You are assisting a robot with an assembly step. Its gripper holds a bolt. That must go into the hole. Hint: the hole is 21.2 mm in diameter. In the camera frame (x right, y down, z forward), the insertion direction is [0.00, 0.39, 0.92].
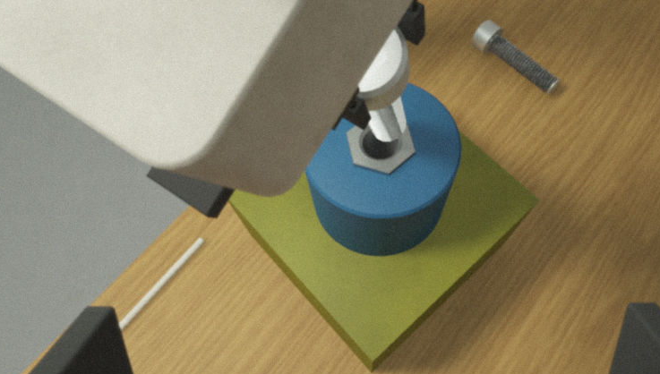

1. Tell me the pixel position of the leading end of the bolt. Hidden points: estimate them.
[388, 124]

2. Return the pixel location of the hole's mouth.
[380, 141]

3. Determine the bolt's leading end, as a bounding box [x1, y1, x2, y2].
[372, 108, 404, 140]

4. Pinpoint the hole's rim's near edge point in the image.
[379, 157]

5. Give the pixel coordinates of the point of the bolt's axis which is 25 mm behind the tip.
[383, 112]

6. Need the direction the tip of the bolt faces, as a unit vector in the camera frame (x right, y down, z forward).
[0.13, 0.08, 0.99]

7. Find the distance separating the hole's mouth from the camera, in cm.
27.8 cm

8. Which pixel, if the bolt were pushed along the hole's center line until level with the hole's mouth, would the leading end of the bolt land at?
[387, 136]

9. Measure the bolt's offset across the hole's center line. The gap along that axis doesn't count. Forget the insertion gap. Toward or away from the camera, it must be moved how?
Toward the camera

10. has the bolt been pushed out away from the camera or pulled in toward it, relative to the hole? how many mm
pushed out away from the camera, 4 mm

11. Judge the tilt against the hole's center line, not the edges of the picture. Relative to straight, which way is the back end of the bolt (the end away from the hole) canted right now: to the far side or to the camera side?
Camera side

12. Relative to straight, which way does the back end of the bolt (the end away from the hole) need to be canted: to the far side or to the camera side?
Far side

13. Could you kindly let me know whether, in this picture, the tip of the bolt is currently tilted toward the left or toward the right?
The tip is tilted toward the right.

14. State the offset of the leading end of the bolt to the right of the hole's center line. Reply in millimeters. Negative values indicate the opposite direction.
+4

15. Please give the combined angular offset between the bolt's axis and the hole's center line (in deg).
20
